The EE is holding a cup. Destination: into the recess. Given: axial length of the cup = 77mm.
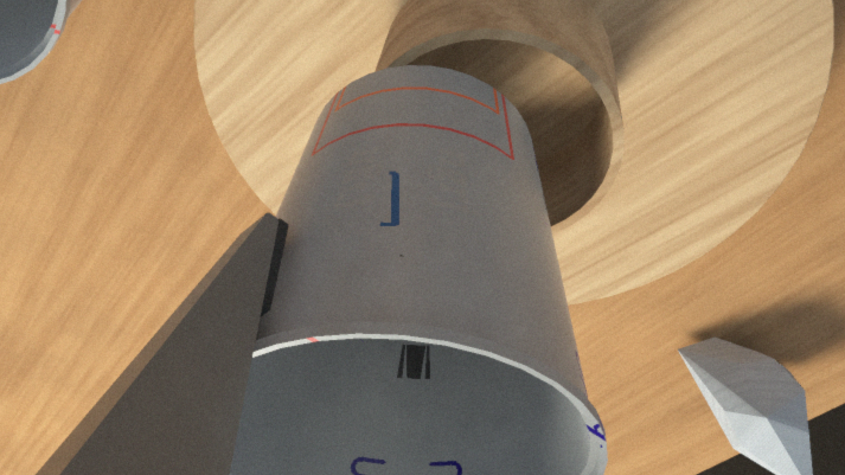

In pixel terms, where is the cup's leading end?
(421, 158)
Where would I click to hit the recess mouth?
(488, 148)
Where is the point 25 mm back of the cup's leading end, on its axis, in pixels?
(414, 233)
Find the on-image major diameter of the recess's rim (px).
244
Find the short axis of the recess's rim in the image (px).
197
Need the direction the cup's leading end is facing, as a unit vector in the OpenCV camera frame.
[0.05, -0.67, 0.74]
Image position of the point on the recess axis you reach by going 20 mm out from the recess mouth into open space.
(483, 201)
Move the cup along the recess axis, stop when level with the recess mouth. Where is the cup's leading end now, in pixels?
(423, 150)
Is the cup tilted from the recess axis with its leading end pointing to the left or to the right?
left
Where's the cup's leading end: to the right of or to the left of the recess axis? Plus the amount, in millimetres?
15 mm left
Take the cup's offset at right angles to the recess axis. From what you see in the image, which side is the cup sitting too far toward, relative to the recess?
The left
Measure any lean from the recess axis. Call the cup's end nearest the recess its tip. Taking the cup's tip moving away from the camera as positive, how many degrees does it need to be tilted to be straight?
3°
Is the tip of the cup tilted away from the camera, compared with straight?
No
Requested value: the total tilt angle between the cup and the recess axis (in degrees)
5
